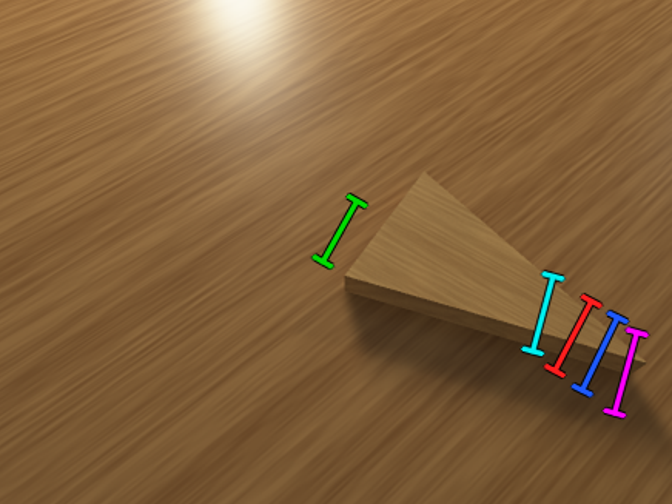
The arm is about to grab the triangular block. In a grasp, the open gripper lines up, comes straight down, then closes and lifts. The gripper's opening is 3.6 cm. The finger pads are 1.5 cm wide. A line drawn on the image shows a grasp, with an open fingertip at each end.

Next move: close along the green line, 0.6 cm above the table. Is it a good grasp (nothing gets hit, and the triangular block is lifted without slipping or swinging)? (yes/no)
no
